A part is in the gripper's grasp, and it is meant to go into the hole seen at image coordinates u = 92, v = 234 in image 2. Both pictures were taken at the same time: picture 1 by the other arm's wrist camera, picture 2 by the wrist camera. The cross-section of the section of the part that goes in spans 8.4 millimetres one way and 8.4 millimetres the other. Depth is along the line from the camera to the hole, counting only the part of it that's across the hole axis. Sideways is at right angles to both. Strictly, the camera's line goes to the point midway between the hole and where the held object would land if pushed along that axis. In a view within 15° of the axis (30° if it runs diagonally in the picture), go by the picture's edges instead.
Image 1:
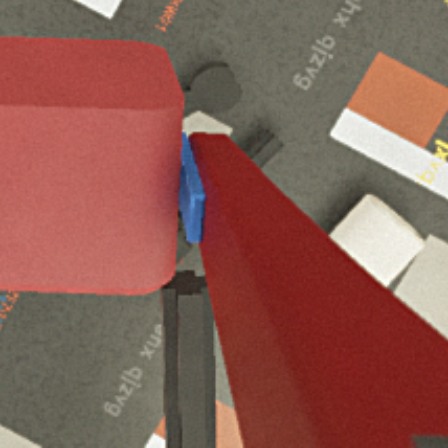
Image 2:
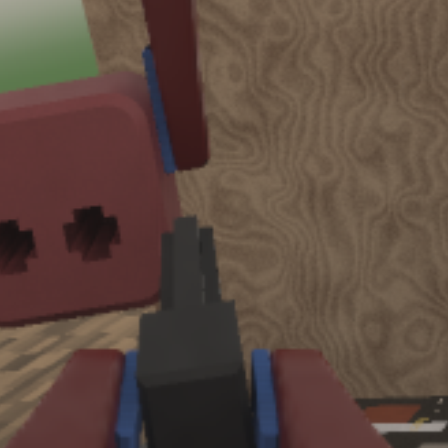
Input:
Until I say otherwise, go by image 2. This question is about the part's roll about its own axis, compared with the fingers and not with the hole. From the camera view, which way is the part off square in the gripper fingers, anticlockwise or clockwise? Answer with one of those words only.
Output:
anticlockwise
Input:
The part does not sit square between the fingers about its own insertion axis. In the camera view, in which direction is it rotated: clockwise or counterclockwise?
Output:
Counterclockwise
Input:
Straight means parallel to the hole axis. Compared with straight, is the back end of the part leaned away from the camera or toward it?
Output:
Toward the camera
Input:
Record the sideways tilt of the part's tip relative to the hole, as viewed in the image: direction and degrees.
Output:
Left, 4°
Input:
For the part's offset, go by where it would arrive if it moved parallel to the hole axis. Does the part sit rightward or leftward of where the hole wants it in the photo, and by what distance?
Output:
Rightward, 15.7 mm
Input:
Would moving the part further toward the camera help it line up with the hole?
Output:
No
